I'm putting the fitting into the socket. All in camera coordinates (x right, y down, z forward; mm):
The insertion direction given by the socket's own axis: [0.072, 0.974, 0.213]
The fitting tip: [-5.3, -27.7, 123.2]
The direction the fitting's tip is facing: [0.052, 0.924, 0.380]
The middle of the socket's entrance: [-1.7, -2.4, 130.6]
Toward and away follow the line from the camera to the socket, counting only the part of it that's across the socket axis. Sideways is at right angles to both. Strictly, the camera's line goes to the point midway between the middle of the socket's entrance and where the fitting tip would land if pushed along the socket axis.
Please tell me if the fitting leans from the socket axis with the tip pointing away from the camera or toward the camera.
Away
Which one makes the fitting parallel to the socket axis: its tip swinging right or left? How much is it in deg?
Right, 1°
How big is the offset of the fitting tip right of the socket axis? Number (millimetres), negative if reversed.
-1.8
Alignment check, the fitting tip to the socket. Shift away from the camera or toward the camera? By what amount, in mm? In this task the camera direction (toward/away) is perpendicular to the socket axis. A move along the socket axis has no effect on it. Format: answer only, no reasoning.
Away, 1.8 mm
